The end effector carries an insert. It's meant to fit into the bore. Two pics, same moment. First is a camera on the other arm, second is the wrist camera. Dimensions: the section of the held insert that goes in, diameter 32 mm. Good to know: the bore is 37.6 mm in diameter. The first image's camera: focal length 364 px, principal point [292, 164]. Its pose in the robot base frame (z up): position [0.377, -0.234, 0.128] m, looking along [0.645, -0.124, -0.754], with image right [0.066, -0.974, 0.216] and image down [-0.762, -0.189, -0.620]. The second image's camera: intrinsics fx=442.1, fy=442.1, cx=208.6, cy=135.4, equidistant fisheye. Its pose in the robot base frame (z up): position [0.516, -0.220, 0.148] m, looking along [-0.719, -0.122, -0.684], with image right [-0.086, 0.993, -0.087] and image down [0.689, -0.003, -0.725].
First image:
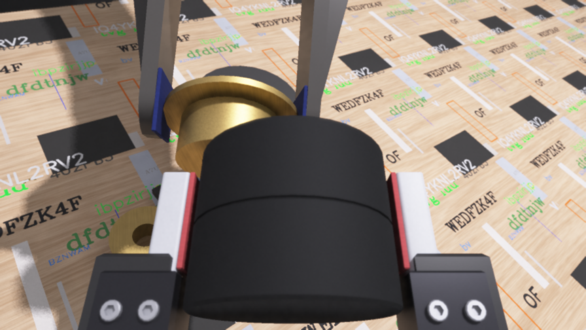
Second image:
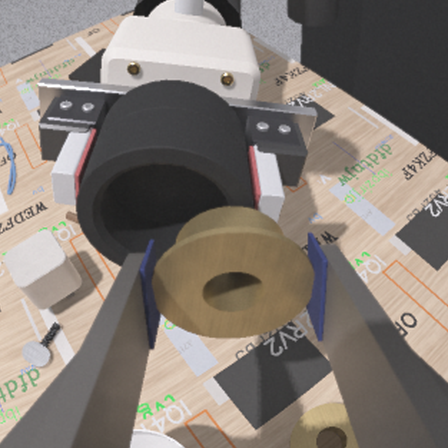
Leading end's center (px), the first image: [229, 164]
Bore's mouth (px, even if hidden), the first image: [292, 166]
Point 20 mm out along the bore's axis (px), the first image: [292, 110]
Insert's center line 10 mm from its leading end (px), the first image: [231, 135]
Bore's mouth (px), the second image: [164, 221]
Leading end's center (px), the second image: [230, 249]
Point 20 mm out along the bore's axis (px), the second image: [158, 275]
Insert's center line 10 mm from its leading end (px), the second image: [232, 274]
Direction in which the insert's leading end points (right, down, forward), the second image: [-0.01, -0.49, 0.87]
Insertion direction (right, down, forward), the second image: [-0.01, -0.53, 0.85]
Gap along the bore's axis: 3.6 mm
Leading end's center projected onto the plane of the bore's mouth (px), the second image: [229, 240]
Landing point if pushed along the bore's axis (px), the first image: [228, 174]
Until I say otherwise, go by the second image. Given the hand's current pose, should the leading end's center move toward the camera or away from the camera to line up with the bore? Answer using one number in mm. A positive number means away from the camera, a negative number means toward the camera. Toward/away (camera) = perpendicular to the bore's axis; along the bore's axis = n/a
-7.1
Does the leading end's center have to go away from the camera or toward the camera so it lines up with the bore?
Toward
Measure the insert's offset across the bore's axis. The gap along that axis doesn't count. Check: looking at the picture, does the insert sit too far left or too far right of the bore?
Too far right
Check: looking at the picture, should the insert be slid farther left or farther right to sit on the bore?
Farther left
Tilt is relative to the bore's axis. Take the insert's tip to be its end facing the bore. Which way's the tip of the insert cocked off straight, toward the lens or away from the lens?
Away
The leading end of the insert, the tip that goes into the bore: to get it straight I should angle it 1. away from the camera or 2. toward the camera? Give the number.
2
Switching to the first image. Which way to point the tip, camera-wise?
Toward the camera.
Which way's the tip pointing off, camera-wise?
Away from the camera.
